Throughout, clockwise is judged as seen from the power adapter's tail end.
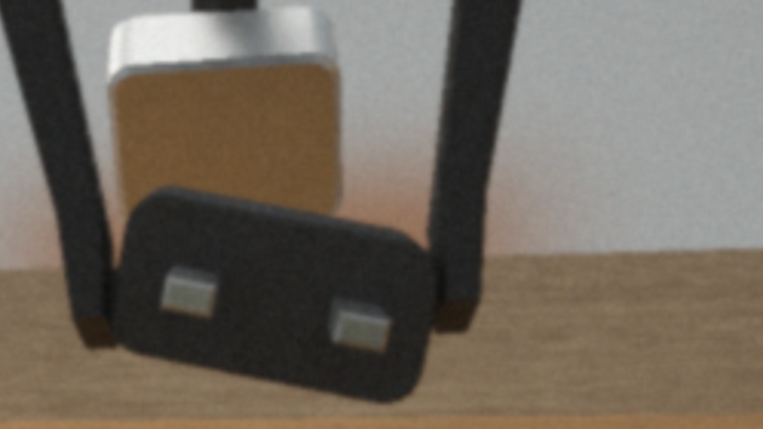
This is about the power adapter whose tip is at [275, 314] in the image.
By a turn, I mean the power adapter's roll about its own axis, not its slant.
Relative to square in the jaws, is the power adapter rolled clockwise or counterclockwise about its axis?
counterclockwise
